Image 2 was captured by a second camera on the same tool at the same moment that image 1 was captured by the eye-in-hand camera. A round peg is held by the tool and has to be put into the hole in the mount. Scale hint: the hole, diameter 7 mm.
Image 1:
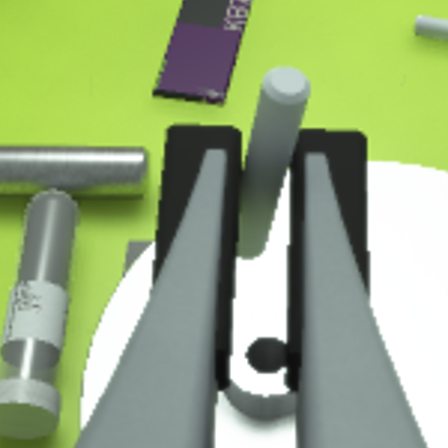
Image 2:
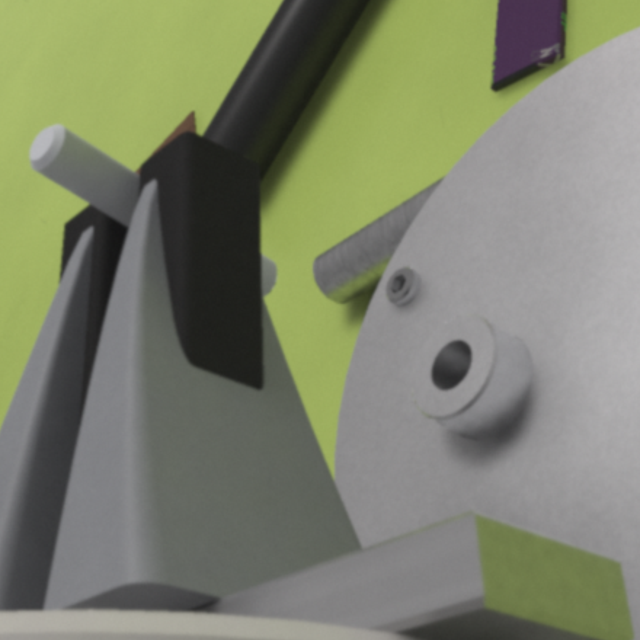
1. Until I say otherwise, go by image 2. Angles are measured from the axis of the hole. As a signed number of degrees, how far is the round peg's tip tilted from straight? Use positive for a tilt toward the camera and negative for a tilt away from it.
-8°
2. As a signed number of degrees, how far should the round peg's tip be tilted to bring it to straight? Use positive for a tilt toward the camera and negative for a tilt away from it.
+8°
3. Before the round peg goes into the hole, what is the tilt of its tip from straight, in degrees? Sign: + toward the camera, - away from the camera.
-8°
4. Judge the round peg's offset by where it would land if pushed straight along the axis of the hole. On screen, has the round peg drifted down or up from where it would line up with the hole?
Down
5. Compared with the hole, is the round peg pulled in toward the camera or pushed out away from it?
Pushed out
